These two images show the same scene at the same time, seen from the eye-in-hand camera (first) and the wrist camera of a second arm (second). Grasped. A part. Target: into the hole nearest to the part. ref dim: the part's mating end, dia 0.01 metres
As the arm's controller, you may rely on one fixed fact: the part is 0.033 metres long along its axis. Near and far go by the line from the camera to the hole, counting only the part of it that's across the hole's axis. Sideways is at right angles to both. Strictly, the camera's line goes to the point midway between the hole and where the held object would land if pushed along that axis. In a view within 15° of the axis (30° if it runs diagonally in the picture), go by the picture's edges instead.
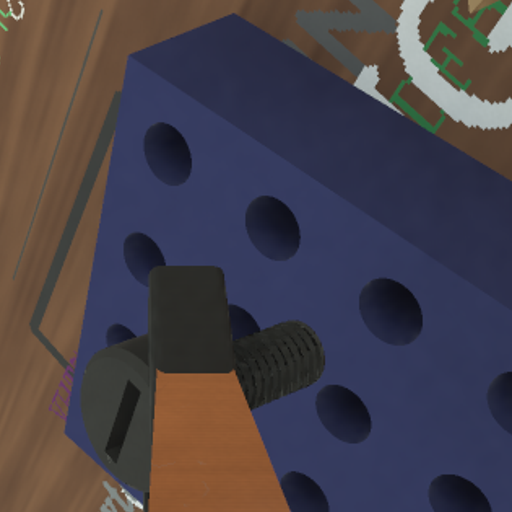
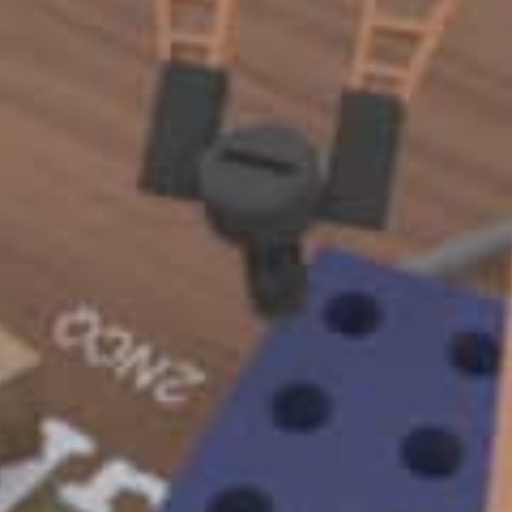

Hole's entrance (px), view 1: [390, 312]
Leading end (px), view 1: [299, 352]
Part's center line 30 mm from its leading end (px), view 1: [139, 416]
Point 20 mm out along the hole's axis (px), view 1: [312, 367]
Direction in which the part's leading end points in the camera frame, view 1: [0.78, -0.29, 0.56]
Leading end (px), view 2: [279, 302]
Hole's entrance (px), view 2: [300, 407]
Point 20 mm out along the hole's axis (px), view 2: [307, 324]
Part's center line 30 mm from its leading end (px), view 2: [260, 175]
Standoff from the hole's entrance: 24.0 mm
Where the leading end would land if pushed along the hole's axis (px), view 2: [272, 402]
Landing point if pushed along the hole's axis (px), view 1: [395, 285]

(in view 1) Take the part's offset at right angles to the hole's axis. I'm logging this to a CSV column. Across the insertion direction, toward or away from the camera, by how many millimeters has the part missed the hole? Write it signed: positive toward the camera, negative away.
4.1

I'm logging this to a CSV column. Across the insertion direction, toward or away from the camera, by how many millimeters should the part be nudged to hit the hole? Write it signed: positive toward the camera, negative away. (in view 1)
-4.1

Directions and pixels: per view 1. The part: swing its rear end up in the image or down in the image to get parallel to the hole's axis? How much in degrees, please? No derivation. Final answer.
Down, 10°

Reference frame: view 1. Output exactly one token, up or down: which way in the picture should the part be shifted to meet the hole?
down

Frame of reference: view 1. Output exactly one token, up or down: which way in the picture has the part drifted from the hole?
up

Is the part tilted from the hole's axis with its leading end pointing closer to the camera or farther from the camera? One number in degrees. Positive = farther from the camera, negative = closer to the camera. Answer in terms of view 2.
+5
